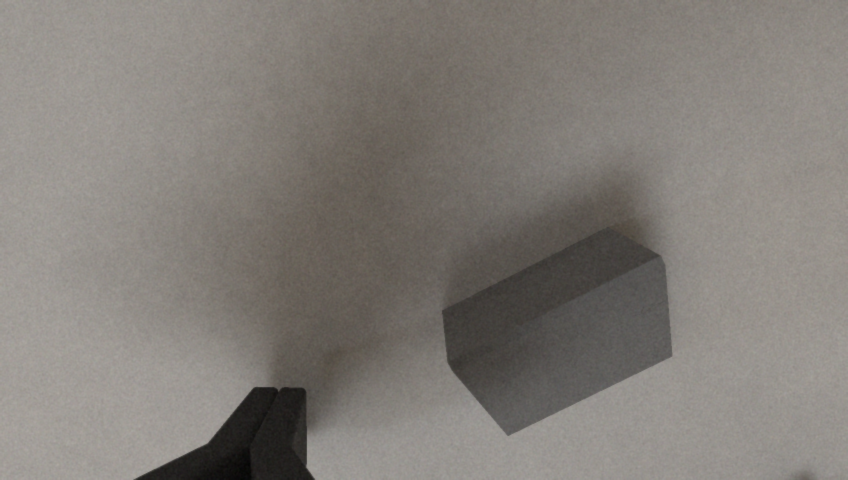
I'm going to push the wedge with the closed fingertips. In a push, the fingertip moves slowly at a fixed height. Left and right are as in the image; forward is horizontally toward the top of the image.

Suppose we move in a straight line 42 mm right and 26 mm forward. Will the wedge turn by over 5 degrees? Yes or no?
Yes

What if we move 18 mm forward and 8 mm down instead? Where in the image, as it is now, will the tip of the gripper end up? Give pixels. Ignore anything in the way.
(283, 345)
